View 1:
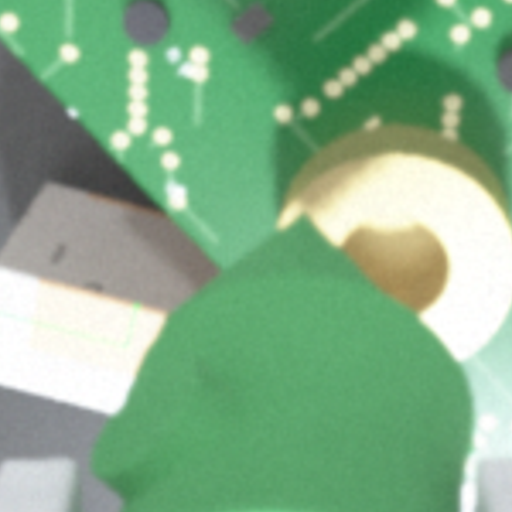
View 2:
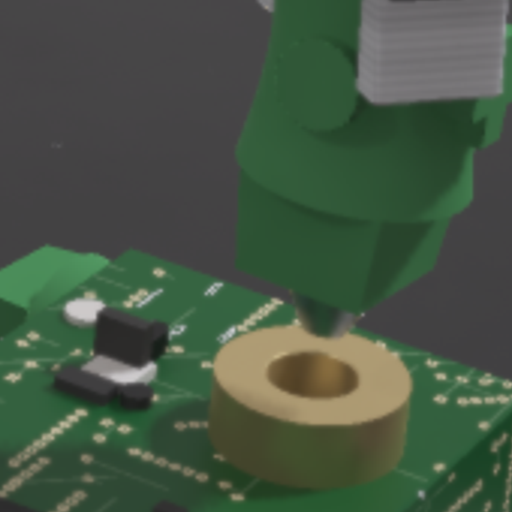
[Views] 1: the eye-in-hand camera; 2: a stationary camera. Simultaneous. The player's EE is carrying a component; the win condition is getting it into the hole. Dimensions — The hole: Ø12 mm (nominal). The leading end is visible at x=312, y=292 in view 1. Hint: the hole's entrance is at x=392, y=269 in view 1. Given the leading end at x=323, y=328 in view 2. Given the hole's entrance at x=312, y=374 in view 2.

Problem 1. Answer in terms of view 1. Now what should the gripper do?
Swing the component's tail end 3° left and 5° closer to the camera, pivoting on its leading end. Shift the component 0.77 cm right and 0.16 cm farther from the camera. Then guide it straight in.
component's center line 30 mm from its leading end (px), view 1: x=295, y=487
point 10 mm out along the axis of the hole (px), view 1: x=388, y=312
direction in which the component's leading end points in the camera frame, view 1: [0.07, -0.53, 0.84]
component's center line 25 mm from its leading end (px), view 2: x=359, y=144
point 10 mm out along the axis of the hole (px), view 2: x=320, y=305
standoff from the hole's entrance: 1.10 cm
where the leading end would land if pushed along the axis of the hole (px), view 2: x=315, y=405
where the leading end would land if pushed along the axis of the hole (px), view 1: x=321, y=246

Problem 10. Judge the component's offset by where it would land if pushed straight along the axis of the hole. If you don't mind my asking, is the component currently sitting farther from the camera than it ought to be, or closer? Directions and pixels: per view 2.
closer

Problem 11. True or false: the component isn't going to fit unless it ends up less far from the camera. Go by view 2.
False
